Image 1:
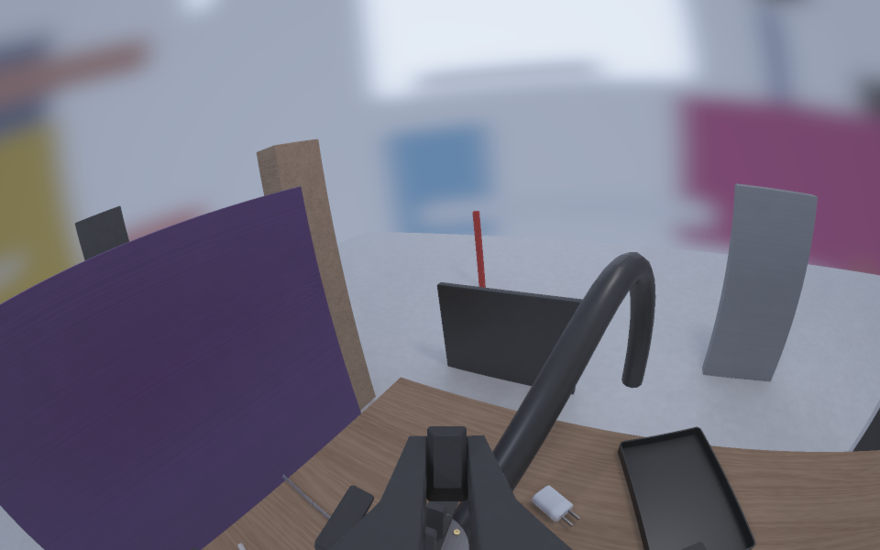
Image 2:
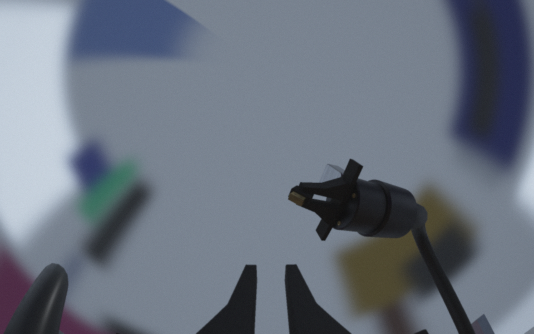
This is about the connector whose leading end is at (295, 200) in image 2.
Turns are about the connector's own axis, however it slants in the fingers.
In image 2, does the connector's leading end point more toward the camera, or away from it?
toward
